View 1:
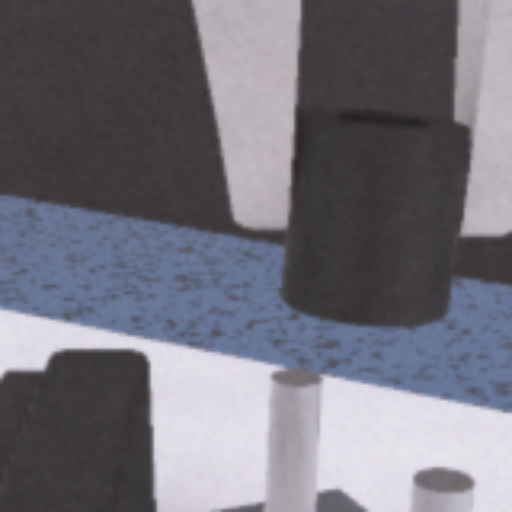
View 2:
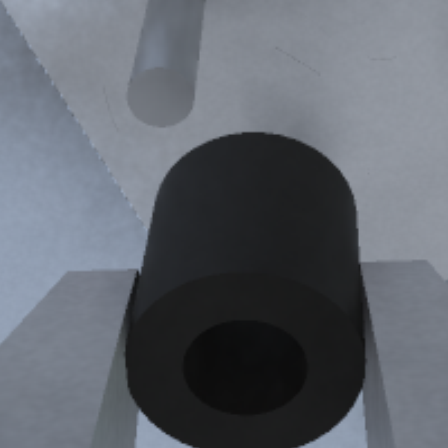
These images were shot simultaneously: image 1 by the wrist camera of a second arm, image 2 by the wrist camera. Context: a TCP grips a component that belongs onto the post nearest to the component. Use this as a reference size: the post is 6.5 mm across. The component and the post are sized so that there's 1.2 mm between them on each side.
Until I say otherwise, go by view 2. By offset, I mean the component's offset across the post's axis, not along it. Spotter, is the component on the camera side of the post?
No
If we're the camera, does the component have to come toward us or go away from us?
toward us
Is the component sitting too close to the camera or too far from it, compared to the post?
Too far
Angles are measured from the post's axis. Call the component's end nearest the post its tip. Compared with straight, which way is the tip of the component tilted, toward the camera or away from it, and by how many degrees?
Toward the camera, 3°
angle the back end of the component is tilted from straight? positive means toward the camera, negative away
-3°
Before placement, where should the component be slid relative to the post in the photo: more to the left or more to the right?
It should be slid more to the left.
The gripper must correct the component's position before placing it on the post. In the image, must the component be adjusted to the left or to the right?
To the left
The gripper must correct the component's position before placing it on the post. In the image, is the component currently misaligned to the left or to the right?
To the right
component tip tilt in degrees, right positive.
2
